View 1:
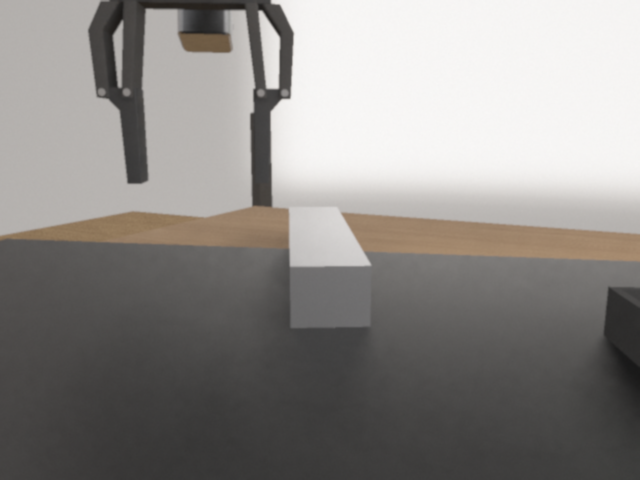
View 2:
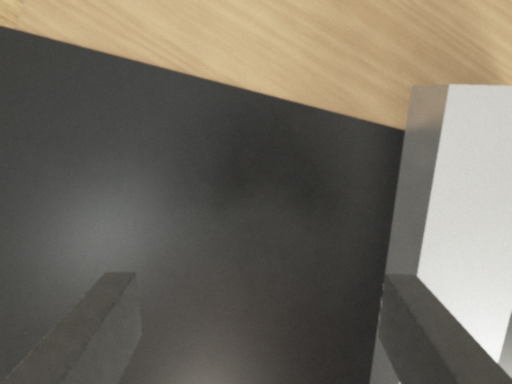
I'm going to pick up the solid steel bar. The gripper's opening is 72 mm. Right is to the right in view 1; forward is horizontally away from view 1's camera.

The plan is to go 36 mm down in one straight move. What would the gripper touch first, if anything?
Nothing
